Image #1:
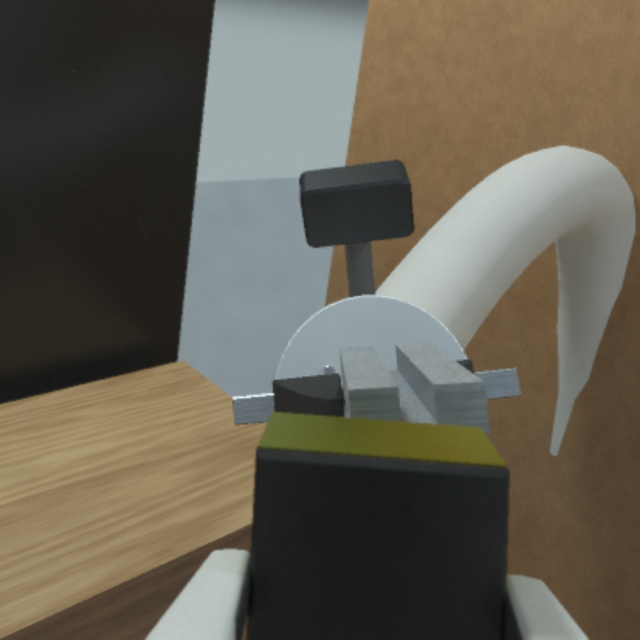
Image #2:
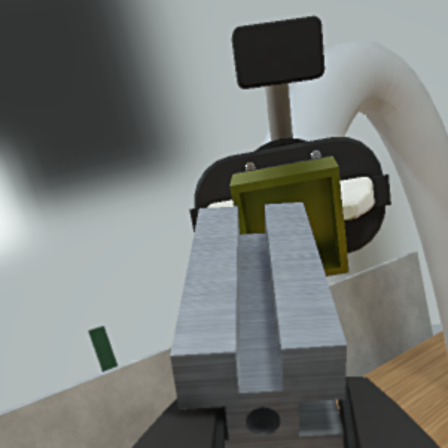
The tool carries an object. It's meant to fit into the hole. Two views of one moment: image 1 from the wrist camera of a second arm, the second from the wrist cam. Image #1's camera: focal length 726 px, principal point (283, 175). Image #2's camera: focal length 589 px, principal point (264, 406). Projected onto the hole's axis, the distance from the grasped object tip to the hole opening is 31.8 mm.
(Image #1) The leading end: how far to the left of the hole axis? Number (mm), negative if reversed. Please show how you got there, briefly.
Leading end at (422, 456), hole at (370, 526)
Gap along the axis ≈ 31.8 mm
Pushed straight in, it lands at (440, 512)
Its miss has a component of 71.7 px to the right
Scale that way ≈ 5.71 px/mm
Offset = 71.7 / 5.71 = 12.6 mm
=> -12.6
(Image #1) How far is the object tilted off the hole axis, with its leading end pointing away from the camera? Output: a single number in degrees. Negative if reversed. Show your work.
Leading end at (422, 456)
50 mm back along its center line: (398, 411)
If it were straight, that would be at (404, 402)
The difference has a component of 8.1 px further from the camera
At about 3.58 px/mm, that's 8.1 / 3.58 = 2.3 mm
Its rear end leans asin(2.3 / 50) = 3° that way, so its leading end points nearer to the camera
=> -3
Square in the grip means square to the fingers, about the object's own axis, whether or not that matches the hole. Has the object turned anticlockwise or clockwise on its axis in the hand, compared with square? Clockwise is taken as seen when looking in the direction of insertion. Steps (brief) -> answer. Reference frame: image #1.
Across its leading end, its midline runs from (353, 459) to (491, 452)
Square in the fingers, that would run from (353, 463) to (491, 448)
So it's rolled about 3° anticlockwise
=> Anticlockwise
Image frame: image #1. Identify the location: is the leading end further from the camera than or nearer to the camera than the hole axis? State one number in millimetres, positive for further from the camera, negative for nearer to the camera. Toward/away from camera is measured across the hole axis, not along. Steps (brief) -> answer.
Image #1: leading end at (422, 456), hole at (370, 526)
Image #2: leading end at (254, 255), hole at (291, 231)
Let g be the gap along the axis, d the offset away from image #1's camera, and s the offset to the right in image #1
s ≈ 12.5 mm
In image #1 it looks 13.3 mm out along the axis: 0.37 g - 0.92 d + 0.11 s = 13.3
In image #2 it looks 5.5 mm out along the axis: 0.26 g + 0.94 d - 0.21 s = 5.5
Solving: g = 31.8 mm, d = -0.2 mm
=> -0.2
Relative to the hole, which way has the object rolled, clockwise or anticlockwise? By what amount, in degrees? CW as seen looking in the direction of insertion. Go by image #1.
7° clockwise
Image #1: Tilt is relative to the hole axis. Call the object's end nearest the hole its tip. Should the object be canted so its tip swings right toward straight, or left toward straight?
Left
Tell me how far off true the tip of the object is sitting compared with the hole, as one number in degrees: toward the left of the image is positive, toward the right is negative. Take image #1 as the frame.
-2°
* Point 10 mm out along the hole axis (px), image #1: (368, 504)
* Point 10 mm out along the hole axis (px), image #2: (292, 239)
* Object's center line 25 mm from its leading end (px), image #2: (255, 288)
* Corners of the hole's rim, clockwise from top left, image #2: (239, 192), (331, 176), (341, 267), (255, 281)
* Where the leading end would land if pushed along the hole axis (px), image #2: (256, 227)
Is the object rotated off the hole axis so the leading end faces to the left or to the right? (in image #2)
Left
